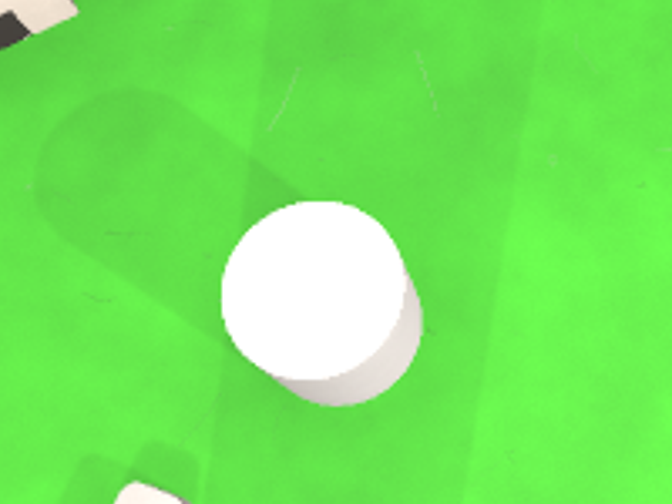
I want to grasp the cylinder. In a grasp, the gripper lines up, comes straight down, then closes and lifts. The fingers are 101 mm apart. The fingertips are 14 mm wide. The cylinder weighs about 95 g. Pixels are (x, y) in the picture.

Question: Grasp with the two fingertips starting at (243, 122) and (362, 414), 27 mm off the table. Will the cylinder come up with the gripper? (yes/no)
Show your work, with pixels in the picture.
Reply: Way in: clear.
The fingers overlap it by 24 mm from their tips.
Width at the pads: 51 mm
Once gripped, the pads press on it head-on.
Weight: about 95 g
Center of mass: (328, 307), 2 mm horizontally from the middle of where it's gripped
The pads can hold that.
Answer: yes
